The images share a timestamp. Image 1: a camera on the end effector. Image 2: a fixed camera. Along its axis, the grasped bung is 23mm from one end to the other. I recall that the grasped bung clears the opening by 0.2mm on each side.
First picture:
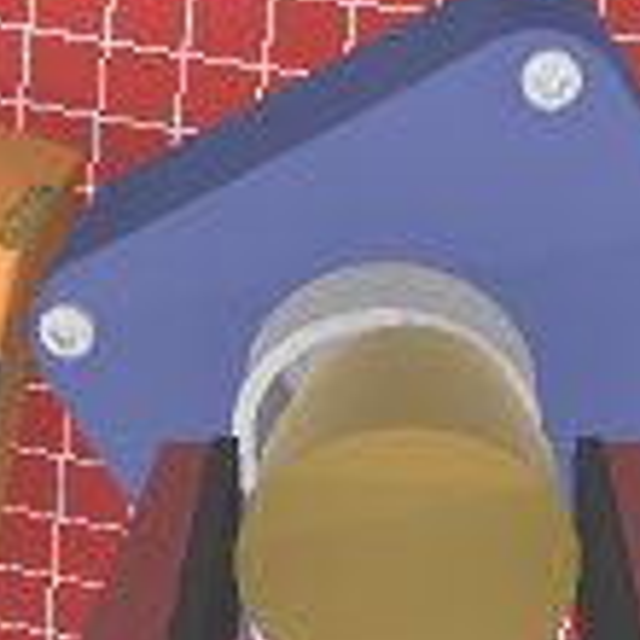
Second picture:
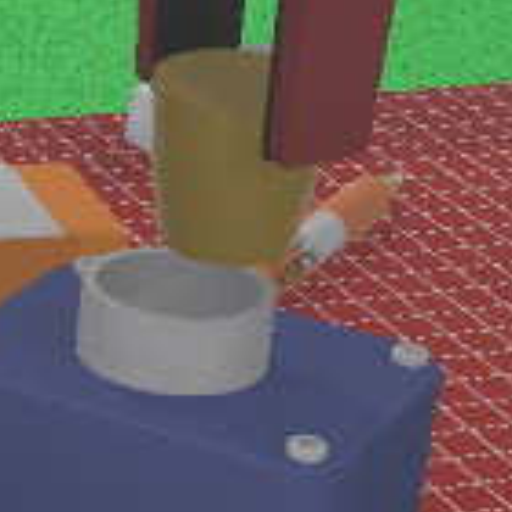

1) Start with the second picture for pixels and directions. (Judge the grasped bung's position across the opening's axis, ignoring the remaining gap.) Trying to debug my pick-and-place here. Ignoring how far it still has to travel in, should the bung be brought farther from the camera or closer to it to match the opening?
Closer
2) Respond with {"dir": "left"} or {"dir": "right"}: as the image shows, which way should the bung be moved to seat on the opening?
{"dir": "left"}
